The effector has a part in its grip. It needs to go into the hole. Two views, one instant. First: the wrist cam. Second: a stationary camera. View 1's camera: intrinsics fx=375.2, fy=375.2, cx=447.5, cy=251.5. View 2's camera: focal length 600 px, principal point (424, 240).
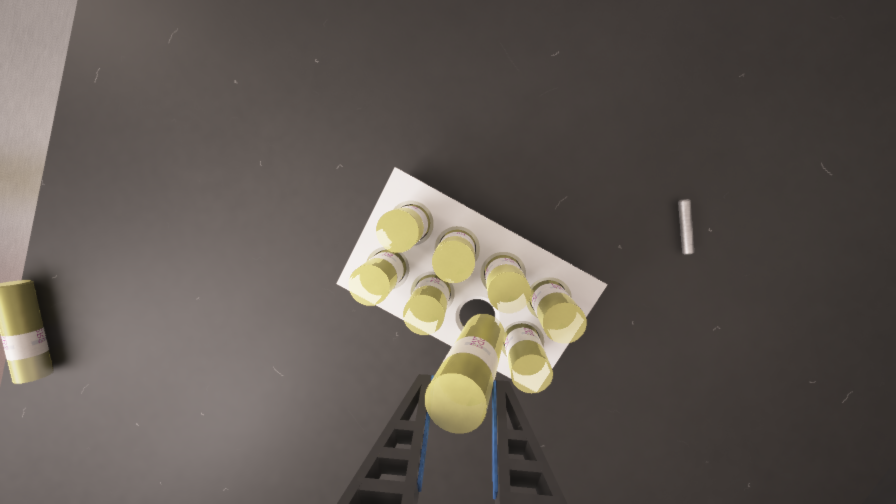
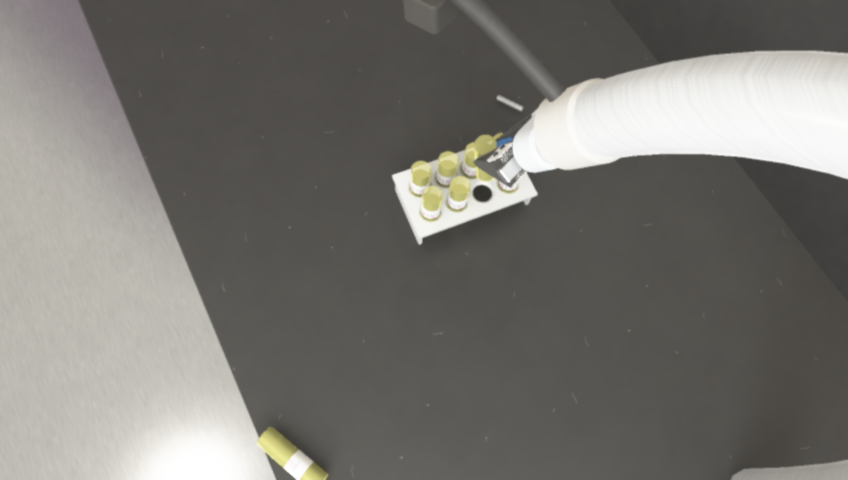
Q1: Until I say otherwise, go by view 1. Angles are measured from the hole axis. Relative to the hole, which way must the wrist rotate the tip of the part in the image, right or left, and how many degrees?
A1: Left, 9.0 degrees
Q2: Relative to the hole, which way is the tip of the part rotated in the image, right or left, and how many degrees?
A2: Right, 9.0 degrees
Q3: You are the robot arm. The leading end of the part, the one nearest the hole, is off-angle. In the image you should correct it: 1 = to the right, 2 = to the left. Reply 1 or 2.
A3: 2
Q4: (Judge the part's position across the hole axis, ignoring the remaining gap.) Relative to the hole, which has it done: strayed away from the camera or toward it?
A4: toward
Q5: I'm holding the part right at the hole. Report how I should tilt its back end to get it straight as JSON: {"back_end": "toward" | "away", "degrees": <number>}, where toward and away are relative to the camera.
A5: {"back_end": "away", "degrees": 3.6}
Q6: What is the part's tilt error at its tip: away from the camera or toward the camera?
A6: The tip is off by 3.6° away from the camera.
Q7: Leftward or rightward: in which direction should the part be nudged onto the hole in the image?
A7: Leftward
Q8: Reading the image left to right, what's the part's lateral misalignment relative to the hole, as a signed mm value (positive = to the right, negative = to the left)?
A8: +3.4 mm
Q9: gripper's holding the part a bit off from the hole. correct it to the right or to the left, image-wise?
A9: to the left
